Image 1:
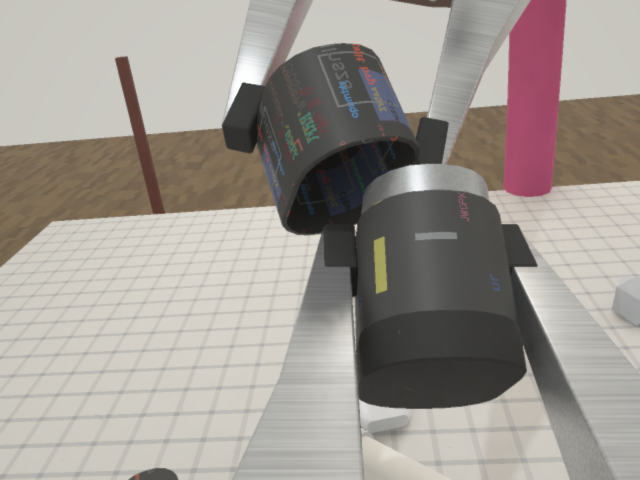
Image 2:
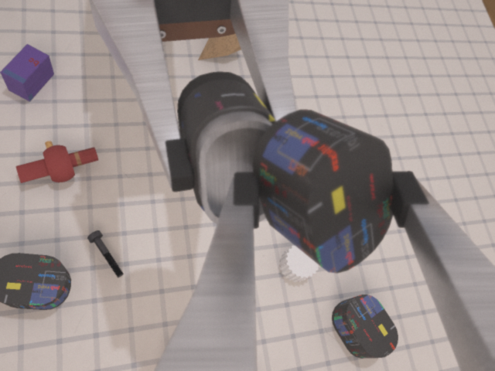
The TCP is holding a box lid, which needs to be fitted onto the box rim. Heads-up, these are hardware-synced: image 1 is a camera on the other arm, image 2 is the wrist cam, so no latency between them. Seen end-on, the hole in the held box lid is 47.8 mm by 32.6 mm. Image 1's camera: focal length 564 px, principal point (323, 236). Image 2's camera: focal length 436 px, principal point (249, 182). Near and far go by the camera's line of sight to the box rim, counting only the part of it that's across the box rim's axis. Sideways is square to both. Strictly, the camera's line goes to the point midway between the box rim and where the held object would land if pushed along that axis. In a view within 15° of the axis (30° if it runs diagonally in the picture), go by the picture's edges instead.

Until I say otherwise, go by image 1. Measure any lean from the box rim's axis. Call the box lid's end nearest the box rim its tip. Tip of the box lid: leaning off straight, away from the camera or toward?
Away
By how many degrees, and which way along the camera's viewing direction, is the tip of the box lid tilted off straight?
7° away from the camera
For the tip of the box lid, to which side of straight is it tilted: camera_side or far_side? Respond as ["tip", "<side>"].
["tip", "far_side"]
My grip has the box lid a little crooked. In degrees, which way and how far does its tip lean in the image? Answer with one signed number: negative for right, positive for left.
-17°
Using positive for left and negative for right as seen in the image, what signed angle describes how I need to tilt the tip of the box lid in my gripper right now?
17°
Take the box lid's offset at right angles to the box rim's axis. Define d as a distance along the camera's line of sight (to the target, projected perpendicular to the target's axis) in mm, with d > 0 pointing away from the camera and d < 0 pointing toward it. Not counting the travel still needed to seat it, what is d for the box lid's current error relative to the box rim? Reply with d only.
-4.3
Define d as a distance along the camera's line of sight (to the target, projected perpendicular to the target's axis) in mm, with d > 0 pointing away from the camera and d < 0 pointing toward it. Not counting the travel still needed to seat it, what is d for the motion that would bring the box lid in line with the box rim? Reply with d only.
4.3
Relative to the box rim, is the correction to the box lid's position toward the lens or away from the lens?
Away from the lens
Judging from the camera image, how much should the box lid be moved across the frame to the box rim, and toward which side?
19.2 mm toward the right
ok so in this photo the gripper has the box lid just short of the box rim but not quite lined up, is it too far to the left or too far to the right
too far to the left
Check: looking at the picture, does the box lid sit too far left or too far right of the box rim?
Too far left
